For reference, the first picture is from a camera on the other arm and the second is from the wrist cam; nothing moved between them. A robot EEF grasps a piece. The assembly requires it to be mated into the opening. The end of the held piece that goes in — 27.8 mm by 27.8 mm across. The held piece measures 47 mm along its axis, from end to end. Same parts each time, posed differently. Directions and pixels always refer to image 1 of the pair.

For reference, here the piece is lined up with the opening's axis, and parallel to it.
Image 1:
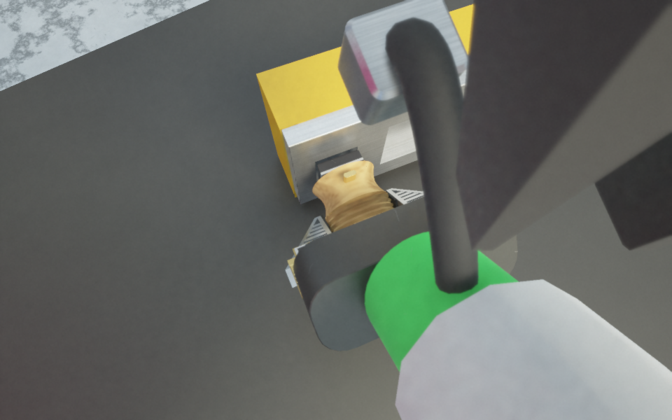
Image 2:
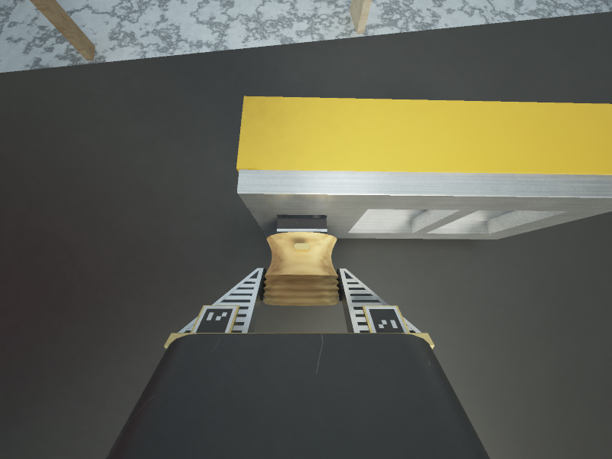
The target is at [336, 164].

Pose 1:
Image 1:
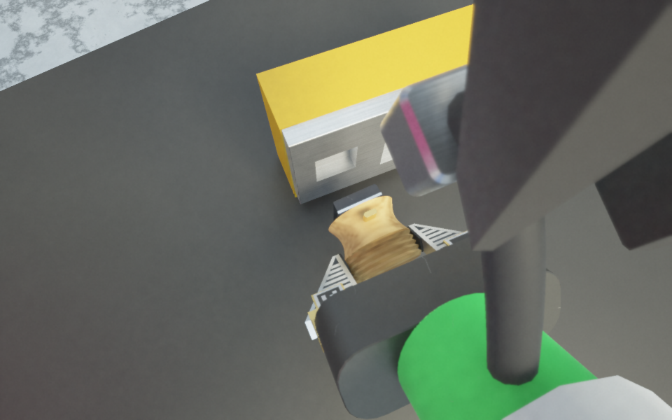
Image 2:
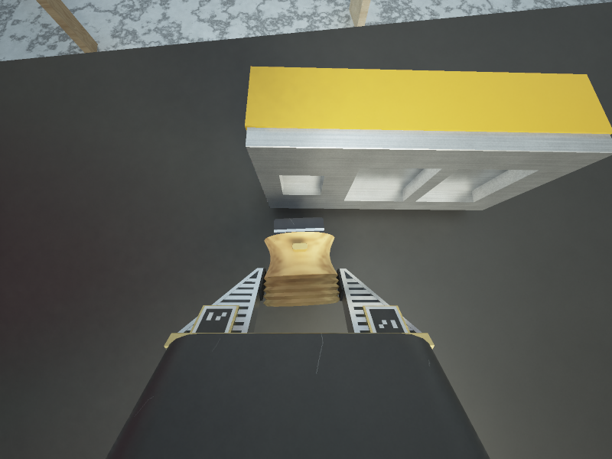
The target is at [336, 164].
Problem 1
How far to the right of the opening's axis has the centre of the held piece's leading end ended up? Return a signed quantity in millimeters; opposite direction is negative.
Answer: -0.2
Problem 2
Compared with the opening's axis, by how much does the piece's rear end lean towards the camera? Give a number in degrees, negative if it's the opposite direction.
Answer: -1
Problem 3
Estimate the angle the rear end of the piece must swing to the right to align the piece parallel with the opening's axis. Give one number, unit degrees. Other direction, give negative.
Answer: -3
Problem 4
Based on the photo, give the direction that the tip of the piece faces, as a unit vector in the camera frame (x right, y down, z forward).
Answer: [-0.43, -0.84, 0.32]

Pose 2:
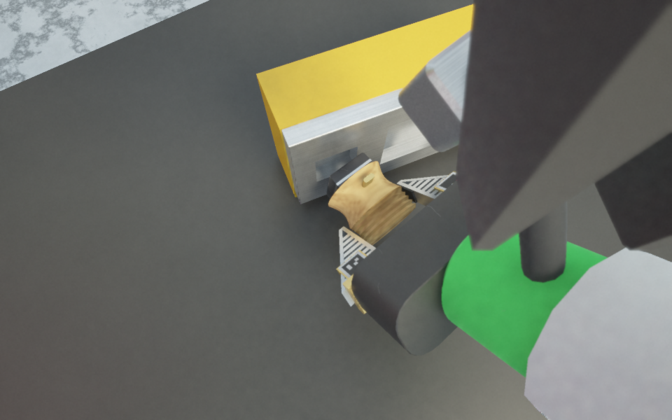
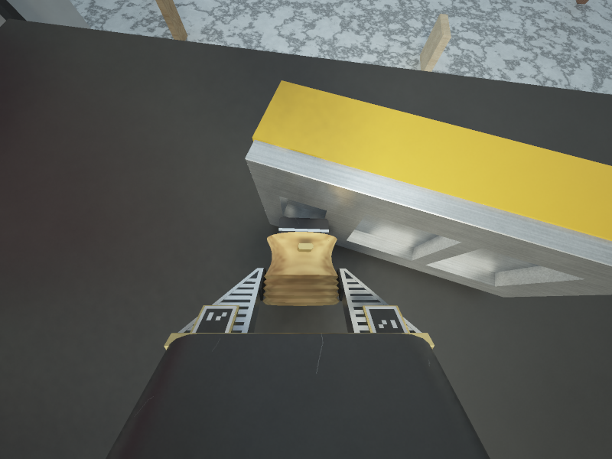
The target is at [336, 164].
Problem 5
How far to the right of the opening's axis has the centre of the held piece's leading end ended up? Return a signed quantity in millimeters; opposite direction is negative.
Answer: 1.9
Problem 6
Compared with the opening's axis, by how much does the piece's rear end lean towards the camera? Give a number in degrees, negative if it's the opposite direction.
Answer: -8
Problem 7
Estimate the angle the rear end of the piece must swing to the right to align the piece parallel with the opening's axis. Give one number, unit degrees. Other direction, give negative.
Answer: -16
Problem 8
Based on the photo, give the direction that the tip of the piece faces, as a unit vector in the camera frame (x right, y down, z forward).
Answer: [-0.64, -0.74, 0.20]

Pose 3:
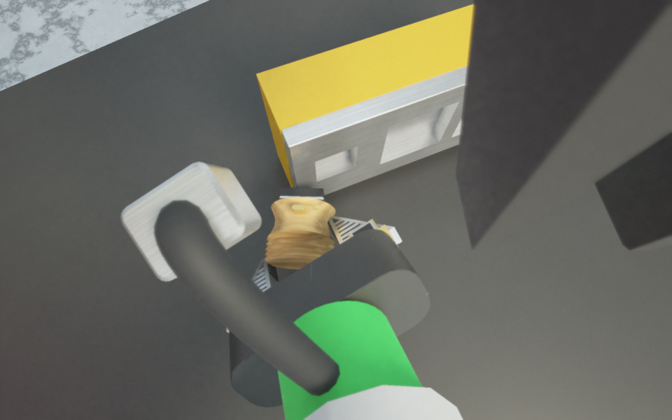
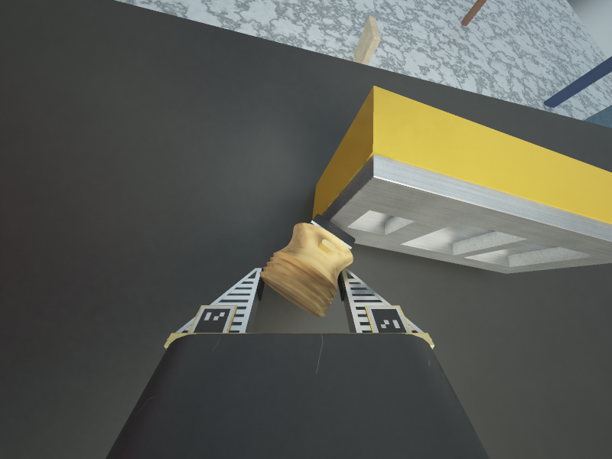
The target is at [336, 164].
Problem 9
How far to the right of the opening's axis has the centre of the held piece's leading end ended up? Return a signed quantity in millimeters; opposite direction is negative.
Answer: -27.8
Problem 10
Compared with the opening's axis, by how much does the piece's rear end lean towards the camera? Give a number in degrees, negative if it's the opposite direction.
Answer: 6
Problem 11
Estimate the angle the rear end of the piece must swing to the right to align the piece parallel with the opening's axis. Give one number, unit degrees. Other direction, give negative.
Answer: 25
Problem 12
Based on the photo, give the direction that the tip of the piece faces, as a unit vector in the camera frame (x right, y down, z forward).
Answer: [0.04, -0.92, 0.39]
